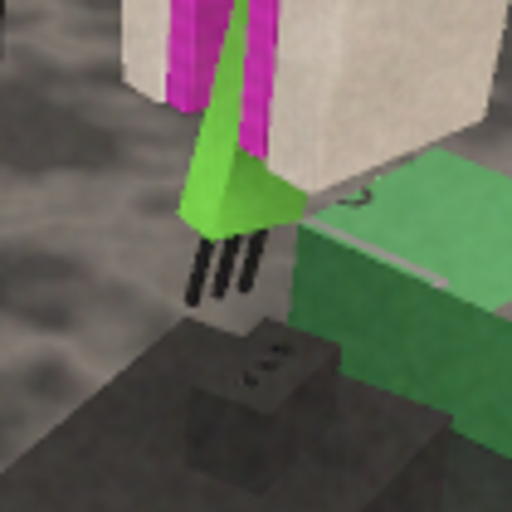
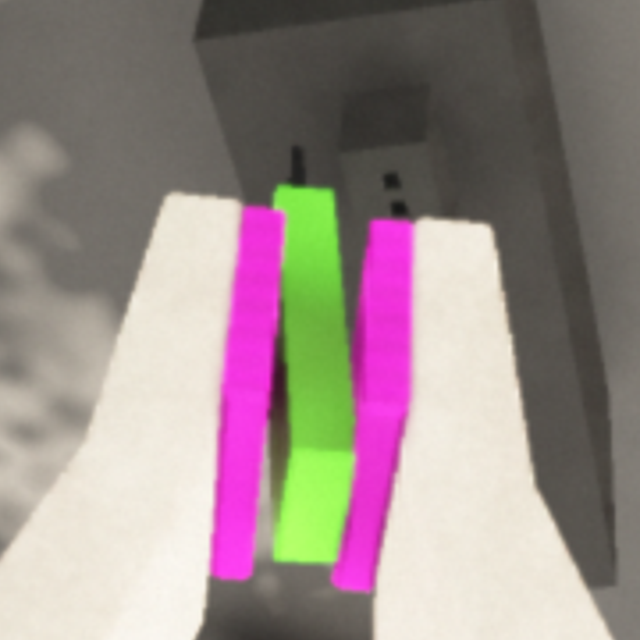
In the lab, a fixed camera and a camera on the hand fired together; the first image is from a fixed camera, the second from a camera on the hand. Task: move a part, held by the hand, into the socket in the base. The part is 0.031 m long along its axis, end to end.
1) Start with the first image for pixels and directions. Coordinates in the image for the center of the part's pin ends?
[217, 297]
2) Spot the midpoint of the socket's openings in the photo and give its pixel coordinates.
[266, 364]
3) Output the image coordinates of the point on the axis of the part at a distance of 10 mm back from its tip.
[250, 178]
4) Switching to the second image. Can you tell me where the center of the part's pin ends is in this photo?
[292, 181]
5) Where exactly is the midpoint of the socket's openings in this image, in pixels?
[397, 209]
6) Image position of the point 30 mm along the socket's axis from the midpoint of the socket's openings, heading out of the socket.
[371, 550]
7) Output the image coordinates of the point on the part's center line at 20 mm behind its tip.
[305, 376]
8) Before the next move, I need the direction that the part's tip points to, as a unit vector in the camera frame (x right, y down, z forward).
[-0.06, -0.53, 0.85]
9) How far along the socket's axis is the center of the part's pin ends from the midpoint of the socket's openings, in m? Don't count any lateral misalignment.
0.001 m
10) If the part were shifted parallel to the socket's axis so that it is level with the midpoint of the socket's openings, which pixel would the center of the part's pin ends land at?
[293, 172]
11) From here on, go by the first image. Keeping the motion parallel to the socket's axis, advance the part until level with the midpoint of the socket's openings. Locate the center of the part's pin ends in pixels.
[216, 308]
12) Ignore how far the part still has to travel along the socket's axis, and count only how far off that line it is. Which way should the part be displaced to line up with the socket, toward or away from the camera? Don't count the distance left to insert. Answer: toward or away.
toward
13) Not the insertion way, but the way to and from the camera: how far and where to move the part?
7 mm closer to the camera
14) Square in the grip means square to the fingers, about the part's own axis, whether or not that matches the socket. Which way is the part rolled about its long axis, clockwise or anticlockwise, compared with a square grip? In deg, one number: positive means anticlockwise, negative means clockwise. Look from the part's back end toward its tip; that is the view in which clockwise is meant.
-2
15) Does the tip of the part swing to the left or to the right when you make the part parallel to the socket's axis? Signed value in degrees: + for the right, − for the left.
9
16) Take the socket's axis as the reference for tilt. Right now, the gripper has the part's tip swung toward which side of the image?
Left
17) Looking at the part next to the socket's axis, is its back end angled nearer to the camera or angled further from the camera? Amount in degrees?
1° nearer
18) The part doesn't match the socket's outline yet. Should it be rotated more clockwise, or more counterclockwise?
It should be rotated more counterclockwise.
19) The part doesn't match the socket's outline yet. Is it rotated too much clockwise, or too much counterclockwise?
It's rotated too much clockwise.
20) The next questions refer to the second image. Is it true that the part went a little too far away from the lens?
No
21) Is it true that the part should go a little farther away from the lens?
Yes
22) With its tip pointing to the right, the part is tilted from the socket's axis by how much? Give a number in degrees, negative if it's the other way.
-7
